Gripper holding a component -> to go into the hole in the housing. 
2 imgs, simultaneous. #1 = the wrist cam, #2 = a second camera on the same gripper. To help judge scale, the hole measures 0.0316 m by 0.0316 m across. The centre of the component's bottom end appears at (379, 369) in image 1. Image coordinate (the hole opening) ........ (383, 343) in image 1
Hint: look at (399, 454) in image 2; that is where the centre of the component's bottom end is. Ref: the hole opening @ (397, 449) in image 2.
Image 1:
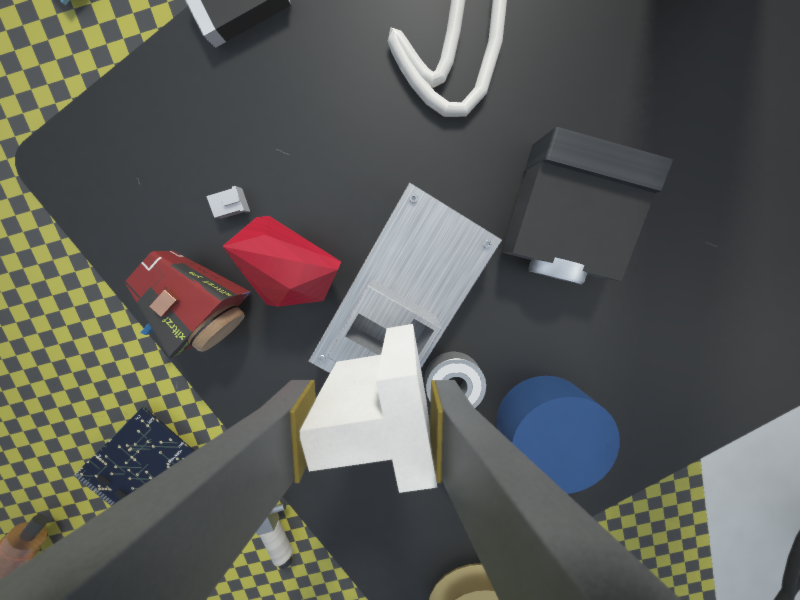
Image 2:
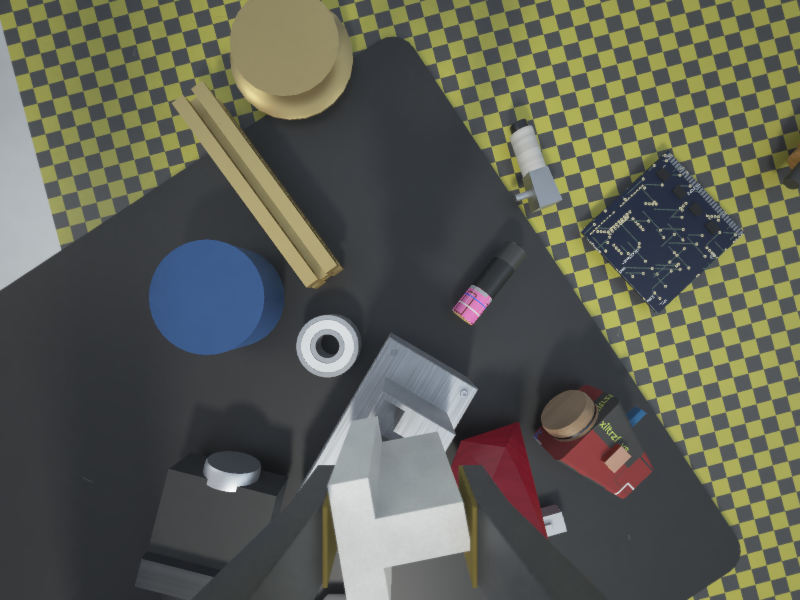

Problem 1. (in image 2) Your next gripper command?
Twist the component 41° clockwise, as seen from its tail end. Shift the component 0.9 mm left and 5.7 mm away from the camera. Then slide it straight in.
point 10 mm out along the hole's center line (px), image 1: (382, 350)
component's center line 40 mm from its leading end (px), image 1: (366, 435)
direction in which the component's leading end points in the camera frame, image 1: [0.02, -0.20, 0.98]
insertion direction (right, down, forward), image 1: [0.00, -0.17, 0.99]
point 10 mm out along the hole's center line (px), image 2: (397, 462)
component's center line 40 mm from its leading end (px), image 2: (402, 529)
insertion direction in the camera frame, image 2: [0.00, 0.00, 1.00]
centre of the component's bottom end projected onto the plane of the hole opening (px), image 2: (399, 436)
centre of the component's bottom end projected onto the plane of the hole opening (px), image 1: (381, 355)
